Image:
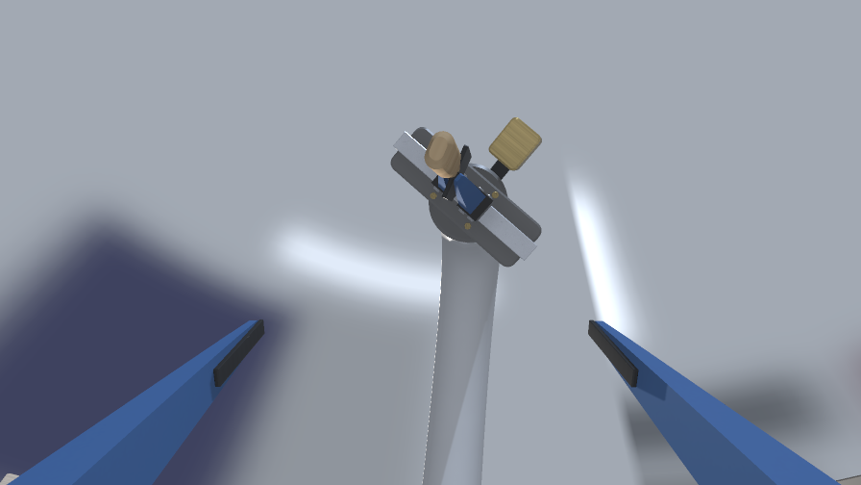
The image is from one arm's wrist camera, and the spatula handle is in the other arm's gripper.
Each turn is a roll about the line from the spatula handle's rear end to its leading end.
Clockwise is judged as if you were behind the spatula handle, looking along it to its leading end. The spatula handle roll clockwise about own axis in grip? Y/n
yes
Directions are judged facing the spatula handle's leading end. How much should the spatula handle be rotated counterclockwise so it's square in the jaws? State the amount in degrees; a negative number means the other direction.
-17
